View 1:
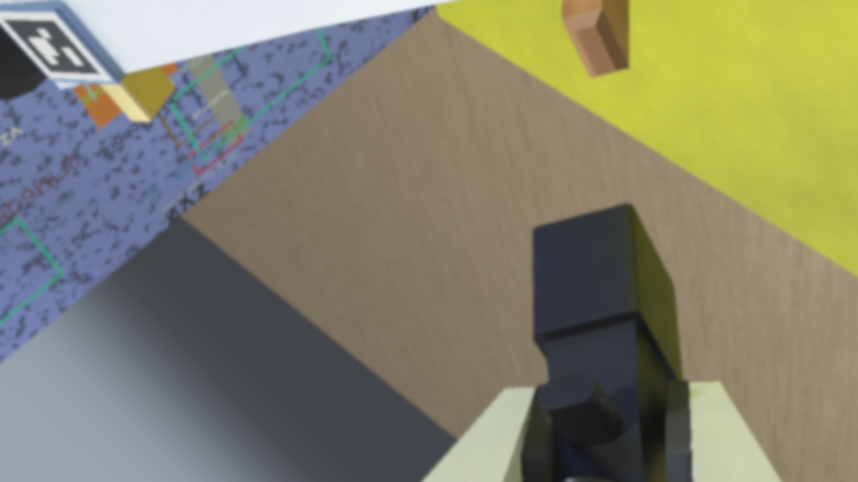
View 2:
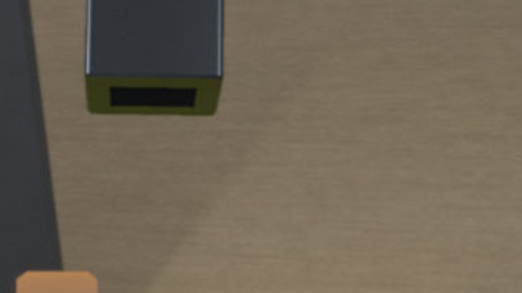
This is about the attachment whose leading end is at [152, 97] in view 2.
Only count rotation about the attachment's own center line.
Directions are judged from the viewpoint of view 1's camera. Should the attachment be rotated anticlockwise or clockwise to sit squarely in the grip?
clockwise

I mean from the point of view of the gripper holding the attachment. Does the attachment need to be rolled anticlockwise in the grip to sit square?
no

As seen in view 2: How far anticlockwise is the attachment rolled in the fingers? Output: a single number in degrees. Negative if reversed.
-16
